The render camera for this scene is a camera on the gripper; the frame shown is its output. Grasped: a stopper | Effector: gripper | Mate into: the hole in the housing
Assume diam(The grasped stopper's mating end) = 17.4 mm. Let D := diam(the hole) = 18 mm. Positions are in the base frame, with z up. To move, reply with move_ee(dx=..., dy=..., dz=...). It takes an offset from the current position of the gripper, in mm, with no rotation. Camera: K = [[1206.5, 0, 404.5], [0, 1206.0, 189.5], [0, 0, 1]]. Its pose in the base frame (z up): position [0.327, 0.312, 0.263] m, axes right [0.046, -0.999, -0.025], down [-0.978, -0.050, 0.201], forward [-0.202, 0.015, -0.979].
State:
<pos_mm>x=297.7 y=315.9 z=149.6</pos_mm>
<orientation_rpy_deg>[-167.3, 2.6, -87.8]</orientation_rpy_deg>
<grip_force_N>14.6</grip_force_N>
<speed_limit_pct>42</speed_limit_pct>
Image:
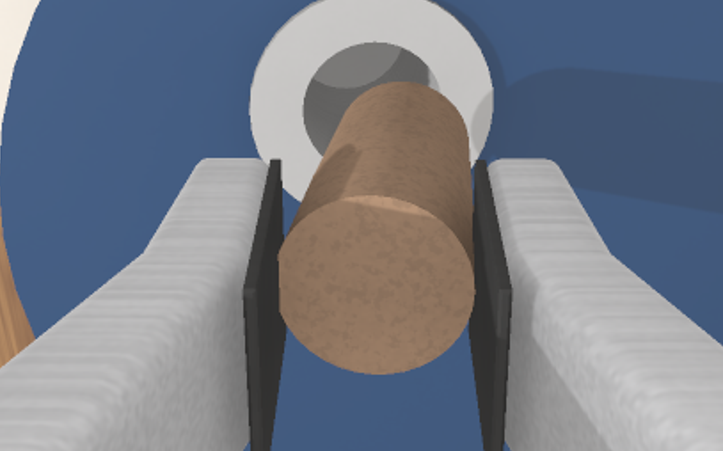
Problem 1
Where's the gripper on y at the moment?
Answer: 315.9 mm
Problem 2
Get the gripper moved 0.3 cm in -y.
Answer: move_ee(dx=0.0, dy=-3.0, dz=0.0)
